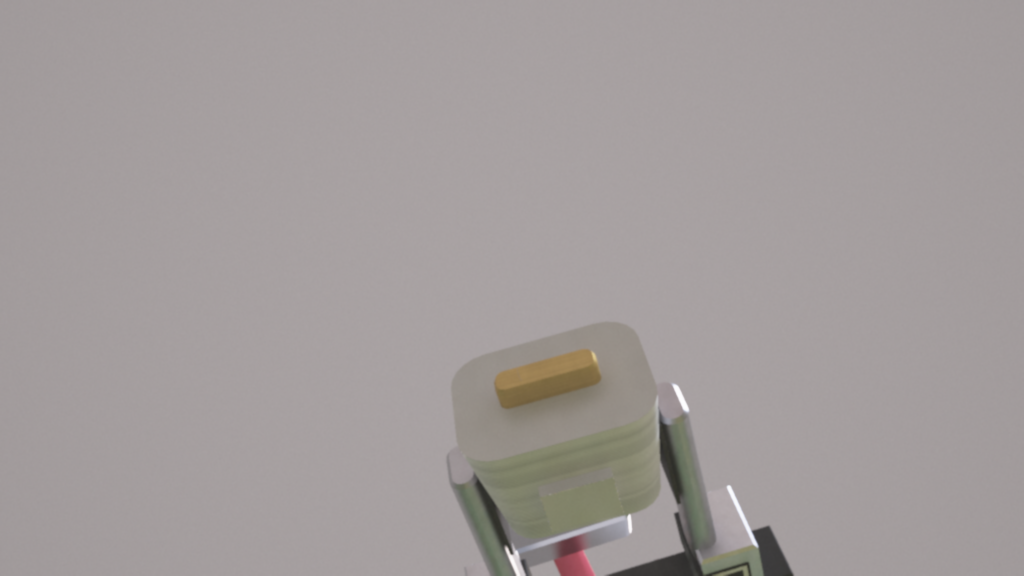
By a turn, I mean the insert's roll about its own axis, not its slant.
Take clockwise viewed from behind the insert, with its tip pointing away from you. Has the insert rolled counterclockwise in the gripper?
yes

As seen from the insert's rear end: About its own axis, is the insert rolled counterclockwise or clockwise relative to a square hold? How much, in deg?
counterclockwise, 2°

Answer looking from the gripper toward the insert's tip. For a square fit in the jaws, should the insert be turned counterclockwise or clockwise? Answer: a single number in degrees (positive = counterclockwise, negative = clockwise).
-2
